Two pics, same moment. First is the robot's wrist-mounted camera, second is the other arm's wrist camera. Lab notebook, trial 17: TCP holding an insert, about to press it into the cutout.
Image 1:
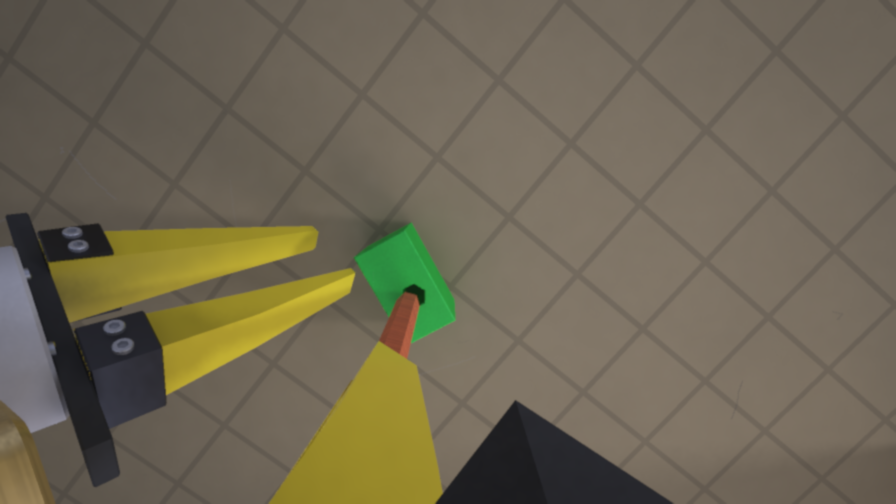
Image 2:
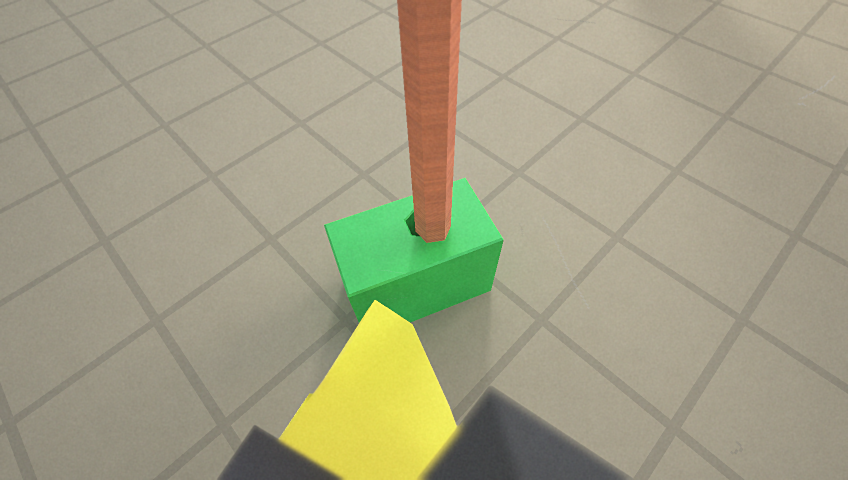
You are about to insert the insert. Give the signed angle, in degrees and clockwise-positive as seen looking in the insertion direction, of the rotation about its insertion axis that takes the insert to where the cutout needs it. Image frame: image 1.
+16°

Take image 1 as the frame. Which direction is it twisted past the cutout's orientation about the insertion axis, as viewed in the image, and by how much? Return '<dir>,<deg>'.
counterclockwise,16

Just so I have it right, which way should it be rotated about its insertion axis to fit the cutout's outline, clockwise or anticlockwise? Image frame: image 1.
Clockwise

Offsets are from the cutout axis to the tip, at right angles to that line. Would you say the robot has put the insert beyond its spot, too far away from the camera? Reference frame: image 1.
Yes

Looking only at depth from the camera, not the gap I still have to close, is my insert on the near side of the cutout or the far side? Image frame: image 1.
It's on the far side.

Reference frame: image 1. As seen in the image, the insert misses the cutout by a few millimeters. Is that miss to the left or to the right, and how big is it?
To the left, 1.3 mm
